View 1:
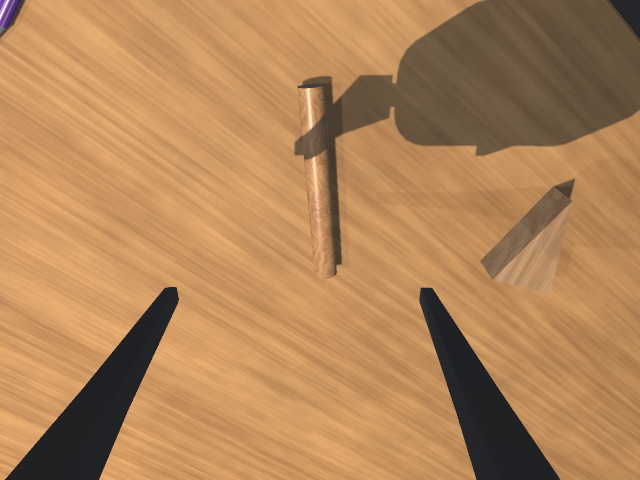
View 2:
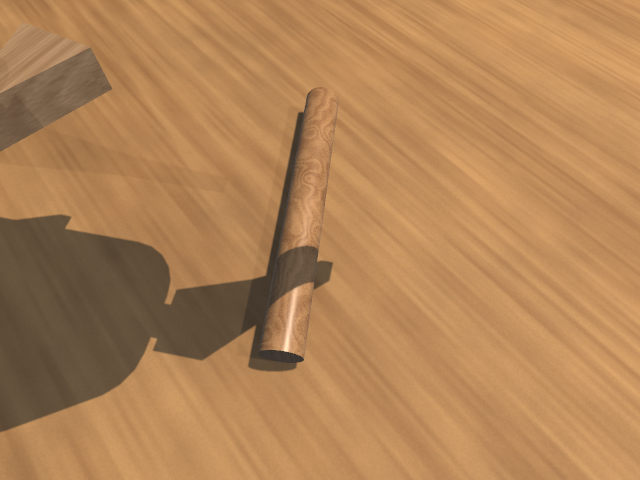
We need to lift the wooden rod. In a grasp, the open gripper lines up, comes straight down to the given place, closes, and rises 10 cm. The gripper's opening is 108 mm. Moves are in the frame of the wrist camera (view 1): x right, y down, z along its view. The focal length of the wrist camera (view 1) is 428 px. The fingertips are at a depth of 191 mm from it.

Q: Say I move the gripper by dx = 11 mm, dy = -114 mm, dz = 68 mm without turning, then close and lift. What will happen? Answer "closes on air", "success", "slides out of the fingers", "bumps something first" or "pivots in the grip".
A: success
